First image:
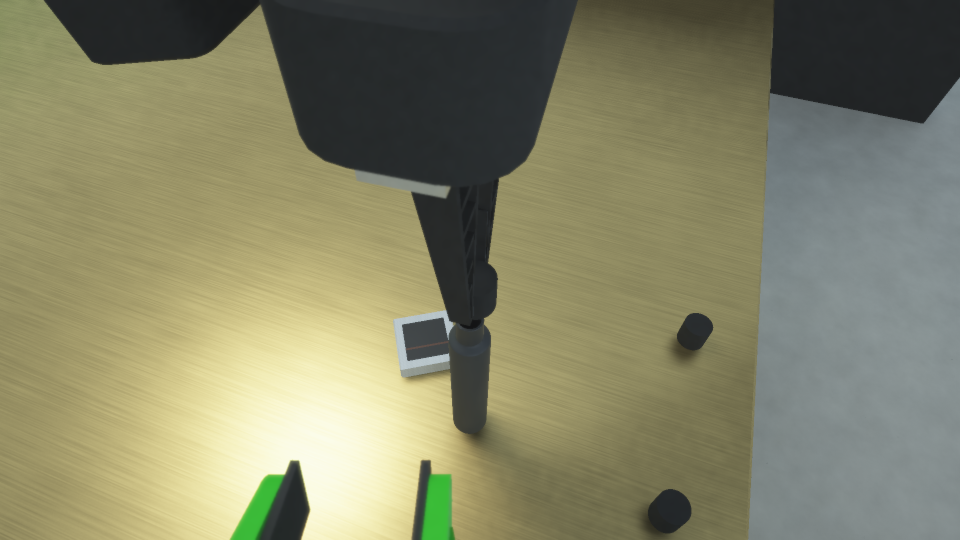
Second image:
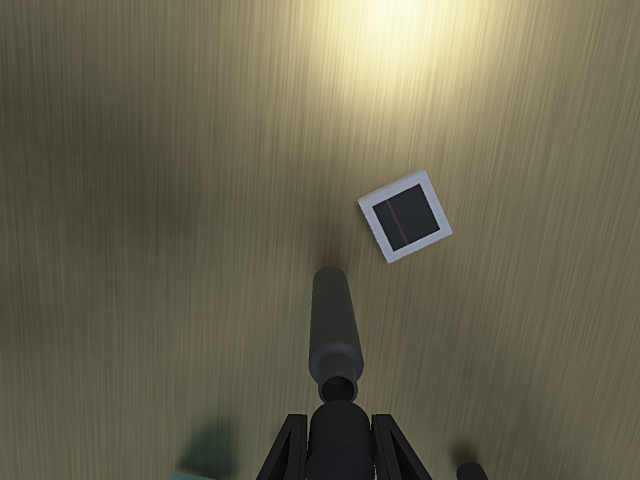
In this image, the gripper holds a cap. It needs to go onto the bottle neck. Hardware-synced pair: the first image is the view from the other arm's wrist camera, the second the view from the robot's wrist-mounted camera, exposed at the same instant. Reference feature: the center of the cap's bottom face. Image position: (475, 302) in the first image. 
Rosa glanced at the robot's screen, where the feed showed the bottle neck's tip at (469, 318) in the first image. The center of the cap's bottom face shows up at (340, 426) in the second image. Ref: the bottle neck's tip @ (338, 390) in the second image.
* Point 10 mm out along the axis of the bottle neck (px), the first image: (469, 305)
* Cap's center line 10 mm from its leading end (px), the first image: (475, 288)
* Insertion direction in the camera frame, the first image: [-0.01, 0.62, 0.79]
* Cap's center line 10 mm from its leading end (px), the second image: (340, 451)
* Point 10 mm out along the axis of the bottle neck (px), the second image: (339, 411)
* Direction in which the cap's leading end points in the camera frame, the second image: [0.04, -0.22, 0.97]
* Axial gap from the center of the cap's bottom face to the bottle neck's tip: 13 mm
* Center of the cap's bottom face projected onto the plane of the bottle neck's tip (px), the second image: (338, 398)
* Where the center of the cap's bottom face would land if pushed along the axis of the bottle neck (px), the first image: (475, 320)

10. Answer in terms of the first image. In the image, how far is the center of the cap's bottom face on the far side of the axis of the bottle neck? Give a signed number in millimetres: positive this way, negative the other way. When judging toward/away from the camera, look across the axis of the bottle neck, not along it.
-1
